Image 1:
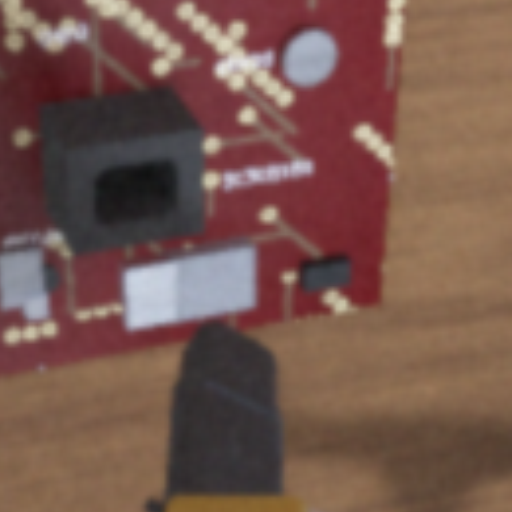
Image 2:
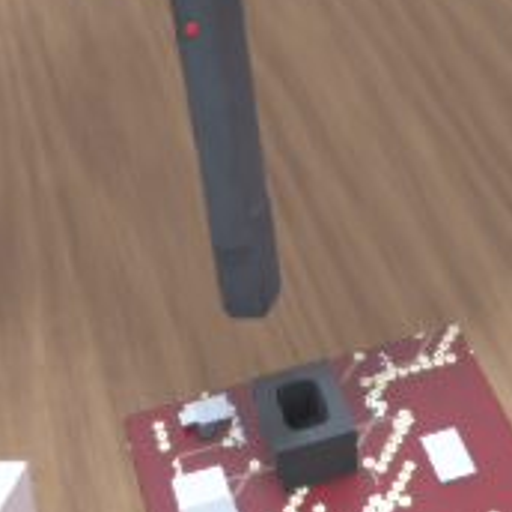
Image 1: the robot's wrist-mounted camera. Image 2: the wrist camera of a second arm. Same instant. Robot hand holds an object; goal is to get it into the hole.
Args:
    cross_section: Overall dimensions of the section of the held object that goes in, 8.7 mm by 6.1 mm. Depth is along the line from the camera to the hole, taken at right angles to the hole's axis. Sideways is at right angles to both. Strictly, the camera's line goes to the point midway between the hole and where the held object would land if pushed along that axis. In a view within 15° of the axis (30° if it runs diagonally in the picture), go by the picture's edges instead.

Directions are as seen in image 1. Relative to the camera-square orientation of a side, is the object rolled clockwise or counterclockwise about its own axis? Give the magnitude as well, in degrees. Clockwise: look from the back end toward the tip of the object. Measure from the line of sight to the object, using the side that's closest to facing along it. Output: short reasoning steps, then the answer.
Across its tip, its midline runs from (197, 334) to (259, 367)
Square to the camera, that would run from (192, 349) to (264, 351)
So it's rolled about 30° clockwise
Answer: clockwise, 30 deg
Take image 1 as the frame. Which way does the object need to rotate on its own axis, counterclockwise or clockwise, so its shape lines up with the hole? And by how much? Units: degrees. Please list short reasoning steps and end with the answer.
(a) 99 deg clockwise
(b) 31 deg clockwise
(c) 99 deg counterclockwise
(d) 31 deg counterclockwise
Across its tip, its midline runs from (197, 334) to (259, 367)
Matched to the hole, that would run from (192, 350) to (264, 351)
So it's rolled about 31° clockwise
Answer: d
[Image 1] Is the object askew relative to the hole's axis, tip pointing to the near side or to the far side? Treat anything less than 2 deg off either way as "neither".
far side
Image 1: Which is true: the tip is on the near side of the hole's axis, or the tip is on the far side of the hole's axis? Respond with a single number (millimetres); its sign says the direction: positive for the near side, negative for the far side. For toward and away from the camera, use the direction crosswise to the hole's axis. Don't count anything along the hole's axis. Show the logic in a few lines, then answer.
Image 1: tip at (228, 350), hole at (137, 193)
Image 2: tip at (254, 306), hole at (301, 403)
Let g be the gap along the axis, d the offset away from image 1's camera, and s the offset to the right in image 1
s ≈ -0.9 mm
In image 1 it looks 17.4 mm out along the axis: 0.54 g + 0.84 d = 17.4
In image 2 it looks 12.8 mm out along the axis: 0.64 g - 0.5 d - 0.59 s = 12.8
Solving: g = 23.5 mm, d = 5.6 mm
Answer: -5.6
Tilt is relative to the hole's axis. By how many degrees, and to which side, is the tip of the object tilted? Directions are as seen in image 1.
17° to the right
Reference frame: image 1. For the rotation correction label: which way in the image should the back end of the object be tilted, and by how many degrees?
Right, 17°
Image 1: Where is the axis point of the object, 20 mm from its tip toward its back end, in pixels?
(225, 466)
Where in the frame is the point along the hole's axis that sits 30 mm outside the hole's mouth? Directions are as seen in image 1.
(234, 342)
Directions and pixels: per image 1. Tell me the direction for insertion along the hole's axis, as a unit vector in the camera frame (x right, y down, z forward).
[-0.34, -0.63, 0.70]
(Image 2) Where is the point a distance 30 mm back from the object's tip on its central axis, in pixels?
(213, 46)
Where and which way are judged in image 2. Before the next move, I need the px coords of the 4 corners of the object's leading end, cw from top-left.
(244, 294), (280, 295), (264, 319), (226, 318)
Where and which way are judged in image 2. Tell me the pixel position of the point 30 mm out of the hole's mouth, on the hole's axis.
(286, 247)
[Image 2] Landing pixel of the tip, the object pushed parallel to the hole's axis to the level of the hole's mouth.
(271, 422)
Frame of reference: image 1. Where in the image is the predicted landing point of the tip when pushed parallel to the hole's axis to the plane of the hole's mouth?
(154, 235)
